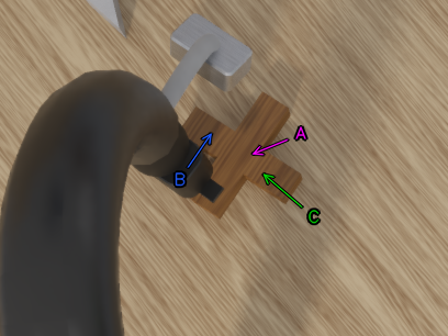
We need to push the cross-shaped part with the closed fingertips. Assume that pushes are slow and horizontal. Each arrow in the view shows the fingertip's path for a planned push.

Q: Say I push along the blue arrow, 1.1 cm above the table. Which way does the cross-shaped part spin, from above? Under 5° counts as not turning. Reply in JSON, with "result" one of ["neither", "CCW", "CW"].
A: {"result": "CW"}
